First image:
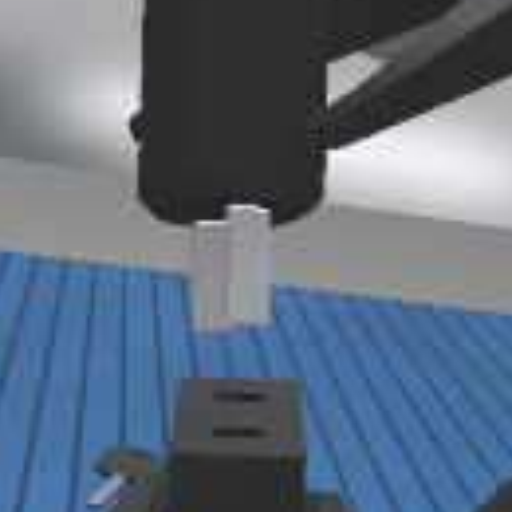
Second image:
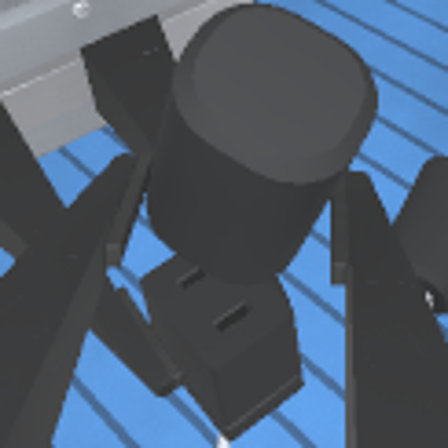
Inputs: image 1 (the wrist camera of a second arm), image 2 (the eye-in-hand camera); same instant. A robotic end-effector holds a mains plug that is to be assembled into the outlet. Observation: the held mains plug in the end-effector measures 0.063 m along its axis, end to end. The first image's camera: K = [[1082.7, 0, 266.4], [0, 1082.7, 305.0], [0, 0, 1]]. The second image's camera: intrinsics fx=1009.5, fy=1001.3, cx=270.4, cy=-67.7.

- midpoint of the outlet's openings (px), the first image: [238, 413]
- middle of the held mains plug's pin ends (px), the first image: [228, 328]
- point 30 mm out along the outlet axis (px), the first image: [246, 220]
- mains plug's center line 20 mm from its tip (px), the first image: [230, 194]
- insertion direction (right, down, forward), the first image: [-0.04, 0.94, 0.33]
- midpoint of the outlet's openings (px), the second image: [214, 295]
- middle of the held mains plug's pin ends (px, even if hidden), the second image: [214, 242]
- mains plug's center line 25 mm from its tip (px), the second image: [235, 189]
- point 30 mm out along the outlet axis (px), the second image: [192, 186]
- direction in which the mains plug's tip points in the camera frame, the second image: [-0.19, 0.60, 0.78]
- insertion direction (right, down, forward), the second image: [0.10, 0.84, 0.53]
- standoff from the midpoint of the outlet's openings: 1.4 cm
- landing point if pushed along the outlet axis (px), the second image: [223, 290]
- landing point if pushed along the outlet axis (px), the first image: [225, 412]
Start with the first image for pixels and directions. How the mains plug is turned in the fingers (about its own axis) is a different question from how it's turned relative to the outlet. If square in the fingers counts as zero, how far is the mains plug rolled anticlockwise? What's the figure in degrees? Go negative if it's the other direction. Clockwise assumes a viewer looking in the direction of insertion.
-24
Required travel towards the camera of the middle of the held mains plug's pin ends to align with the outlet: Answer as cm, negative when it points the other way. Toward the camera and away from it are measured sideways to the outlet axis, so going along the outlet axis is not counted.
0.0
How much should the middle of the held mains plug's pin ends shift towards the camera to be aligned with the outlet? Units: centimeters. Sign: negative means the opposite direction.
0.0
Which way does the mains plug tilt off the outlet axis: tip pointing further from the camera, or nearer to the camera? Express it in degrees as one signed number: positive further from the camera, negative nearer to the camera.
-26
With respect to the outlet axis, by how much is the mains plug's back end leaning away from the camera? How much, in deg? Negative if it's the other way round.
26
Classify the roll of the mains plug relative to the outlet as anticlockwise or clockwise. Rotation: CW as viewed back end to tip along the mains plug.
anticlockwise
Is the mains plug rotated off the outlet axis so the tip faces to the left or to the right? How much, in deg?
1° right
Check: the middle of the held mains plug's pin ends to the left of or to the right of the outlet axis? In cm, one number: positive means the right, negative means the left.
-0.2
